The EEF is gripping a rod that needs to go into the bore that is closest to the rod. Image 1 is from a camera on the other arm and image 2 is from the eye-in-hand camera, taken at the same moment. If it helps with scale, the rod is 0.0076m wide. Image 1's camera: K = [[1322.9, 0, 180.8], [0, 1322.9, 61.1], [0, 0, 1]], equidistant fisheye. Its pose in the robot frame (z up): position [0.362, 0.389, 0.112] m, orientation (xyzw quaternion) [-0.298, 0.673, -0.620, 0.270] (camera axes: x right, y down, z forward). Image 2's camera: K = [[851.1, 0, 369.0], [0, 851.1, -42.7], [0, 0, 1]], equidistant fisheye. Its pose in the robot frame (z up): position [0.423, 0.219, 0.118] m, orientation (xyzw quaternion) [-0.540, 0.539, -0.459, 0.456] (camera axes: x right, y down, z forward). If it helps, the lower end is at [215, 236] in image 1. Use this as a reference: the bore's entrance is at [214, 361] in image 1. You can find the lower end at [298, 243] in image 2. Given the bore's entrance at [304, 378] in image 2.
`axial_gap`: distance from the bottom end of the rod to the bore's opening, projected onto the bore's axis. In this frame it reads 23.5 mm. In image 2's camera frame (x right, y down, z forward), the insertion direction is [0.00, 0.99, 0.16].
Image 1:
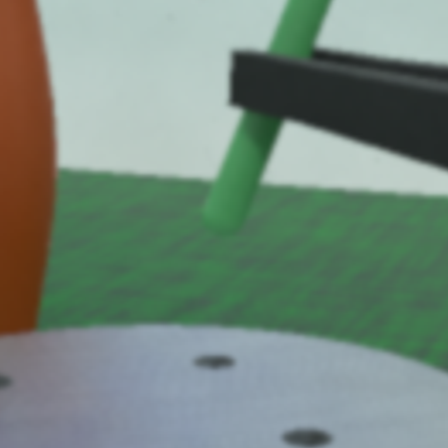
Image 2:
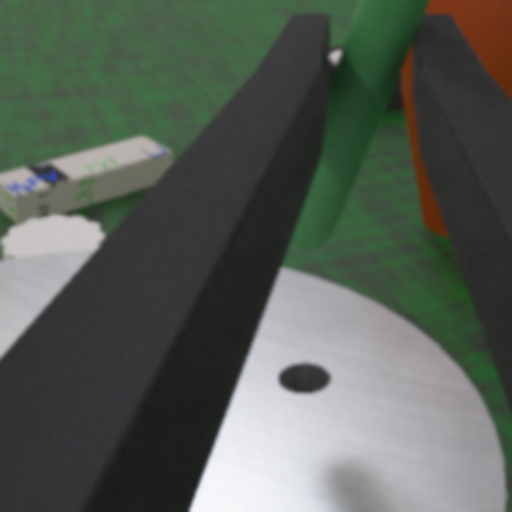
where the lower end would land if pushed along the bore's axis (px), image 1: [214, 361]
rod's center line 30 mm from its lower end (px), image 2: [370, 63]
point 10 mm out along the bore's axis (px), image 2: [302, 324]
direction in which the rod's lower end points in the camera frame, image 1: [-0.37, 0.93, 0.00]
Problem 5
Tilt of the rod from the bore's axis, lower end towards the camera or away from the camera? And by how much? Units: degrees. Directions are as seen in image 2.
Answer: away, 13°
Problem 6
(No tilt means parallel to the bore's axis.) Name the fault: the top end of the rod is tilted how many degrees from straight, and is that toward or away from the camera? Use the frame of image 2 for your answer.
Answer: 13 degrees toward the camera
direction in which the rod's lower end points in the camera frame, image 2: [-0.33, 0.88, 0.33]
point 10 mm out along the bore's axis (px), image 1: [215, 309]
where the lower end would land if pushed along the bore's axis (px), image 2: [303, 378]
